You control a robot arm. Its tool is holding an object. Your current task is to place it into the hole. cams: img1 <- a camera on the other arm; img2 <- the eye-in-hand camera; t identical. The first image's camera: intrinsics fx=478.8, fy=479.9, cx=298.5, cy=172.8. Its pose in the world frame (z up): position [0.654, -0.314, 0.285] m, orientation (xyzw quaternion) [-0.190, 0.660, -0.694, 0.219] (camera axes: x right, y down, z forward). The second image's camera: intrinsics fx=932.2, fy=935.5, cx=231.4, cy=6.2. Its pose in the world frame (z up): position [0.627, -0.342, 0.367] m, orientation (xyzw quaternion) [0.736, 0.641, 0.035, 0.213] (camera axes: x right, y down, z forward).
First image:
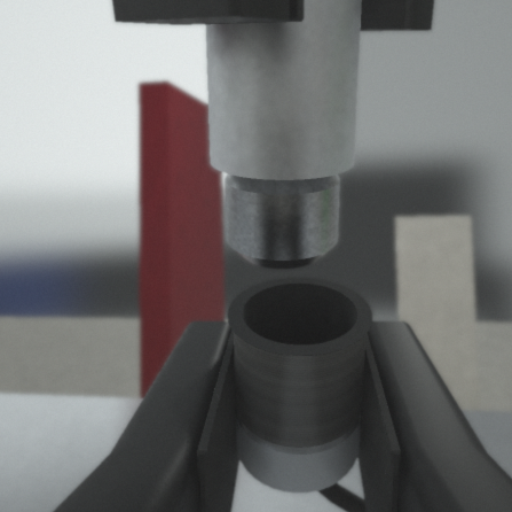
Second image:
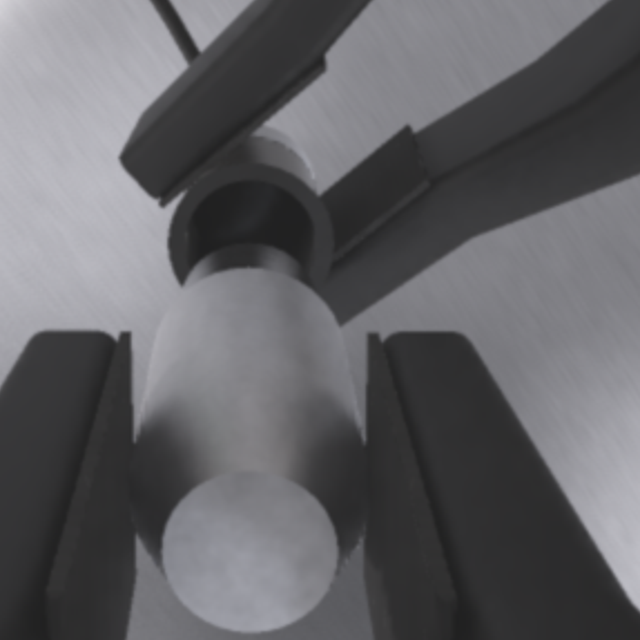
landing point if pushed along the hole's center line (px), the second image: (248, 273)
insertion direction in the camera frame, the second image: [0.02, -0.13, 0.99]
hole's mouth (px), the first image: (300, 310)
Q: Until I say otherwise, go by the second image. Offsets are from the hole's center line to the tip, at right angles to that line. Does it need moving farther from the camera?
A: No.
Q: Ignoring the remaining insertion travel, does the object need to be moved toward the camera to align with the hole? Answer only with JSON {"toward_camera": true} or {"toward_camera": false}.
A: {"toward_camera": true}
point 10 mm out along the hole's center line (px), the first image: (301, 248)
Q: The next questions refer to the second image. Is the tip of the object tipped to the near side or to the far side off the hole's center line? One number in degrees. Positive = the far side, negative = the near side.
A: 0
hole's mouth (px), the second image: (250, 243)
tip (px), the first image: (282, 251)
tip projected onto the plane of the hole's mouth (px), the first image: (282, 300)
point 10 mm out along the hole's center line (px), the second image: (250, 276)
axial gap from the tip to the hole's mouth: 8.1 mm
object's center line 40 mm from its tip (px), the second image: (249, 529)
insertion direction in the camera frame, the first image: [-0.01, 0.97, 0.26]
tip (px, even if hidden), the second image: (249, 301)
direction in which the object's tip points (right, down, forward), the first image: [-0.01, 0.97, 0.26]
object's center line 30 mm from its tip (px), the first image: (283, 44)
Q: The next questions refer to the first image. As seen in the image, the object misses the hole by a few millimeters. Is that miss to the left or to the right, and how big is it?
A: To the left, 2.7 mm
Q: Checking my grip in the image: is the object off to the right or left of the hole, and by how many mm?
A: Left, 2.7 mm
